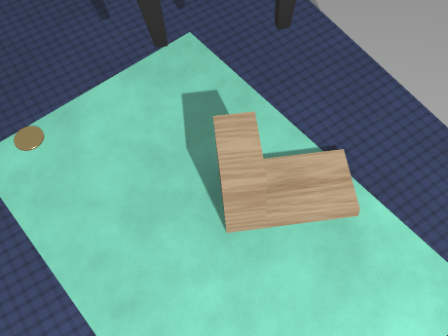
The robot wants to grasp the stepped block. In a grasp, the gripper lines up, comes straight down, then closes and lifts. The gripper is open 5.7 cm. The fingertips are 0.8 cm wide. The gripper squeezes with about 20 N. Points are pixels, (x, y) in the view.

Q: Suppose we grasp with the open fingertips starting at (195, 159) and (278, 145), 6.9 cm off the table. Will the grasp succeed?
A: Yes.
